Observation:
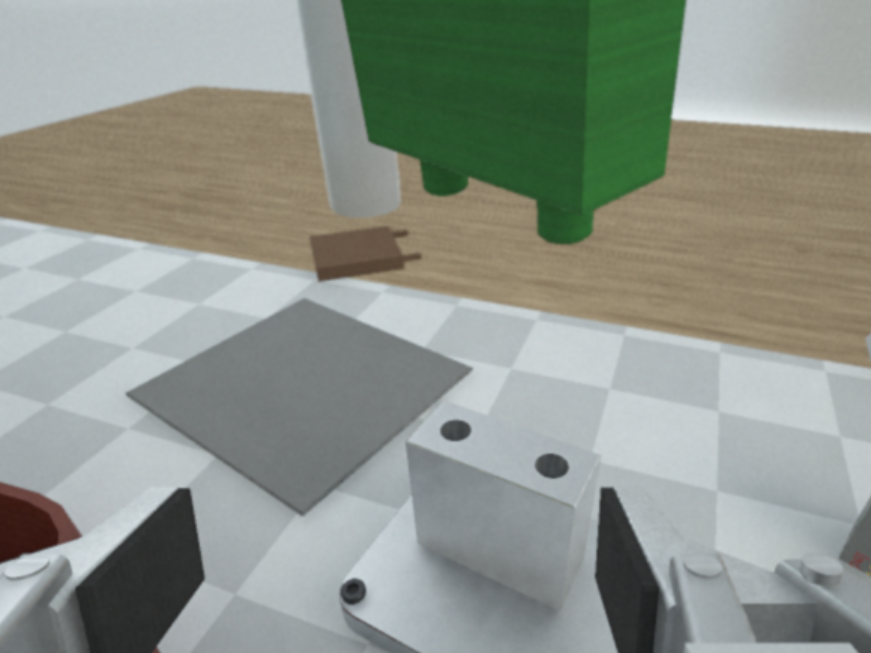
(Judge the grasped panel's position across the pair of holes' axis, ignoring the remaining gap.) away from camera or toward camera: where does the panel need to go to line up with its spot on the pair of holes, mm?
away from camera, 17.7 mm
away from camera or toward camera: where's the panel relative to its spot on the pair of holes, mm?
toward camera, 17.7 mm
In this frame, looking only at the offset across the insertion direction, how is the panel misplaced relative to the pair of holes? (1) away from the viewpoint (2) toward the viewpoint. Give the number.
2
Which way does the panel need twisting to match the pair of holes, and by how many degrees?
Counterclockwise, 22°
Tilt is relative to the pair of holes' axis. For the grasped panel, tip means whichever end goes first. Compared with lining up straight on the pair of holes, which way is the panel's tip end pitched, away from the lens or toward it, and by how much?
Away from the lens, 2°
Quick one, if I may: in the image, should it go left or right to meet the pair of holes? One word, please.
right
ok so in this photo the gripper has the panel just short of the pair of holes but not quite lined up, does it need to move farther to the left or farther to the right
farther to the right
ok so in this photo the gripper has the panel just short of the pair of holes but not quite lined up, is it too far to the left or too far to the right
too far to the left
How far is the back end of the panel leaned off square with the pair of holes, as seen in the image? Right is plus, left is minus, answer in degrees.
-4°
